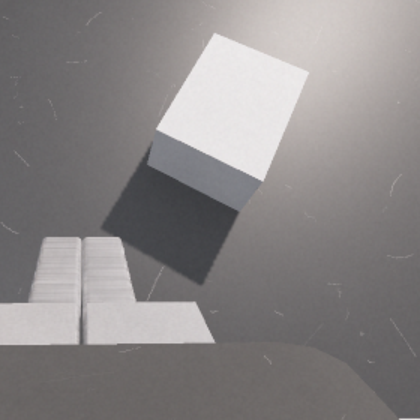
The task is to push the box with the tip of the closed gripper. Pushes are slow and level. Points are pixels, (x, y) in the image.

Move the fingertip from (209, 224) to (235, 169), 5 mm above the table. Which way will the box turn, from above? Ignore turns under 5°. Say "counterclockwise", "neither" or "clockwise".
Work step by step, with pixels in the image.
In the image, it goes mostly up.
The center of mass is at (226, 119). Projected to the push's height, it's at (220, 131).
The push's line passes right of the center of mass.
Pushing up, right of the center of mass, turns it counterclockwise.
Answer: counterclockwise
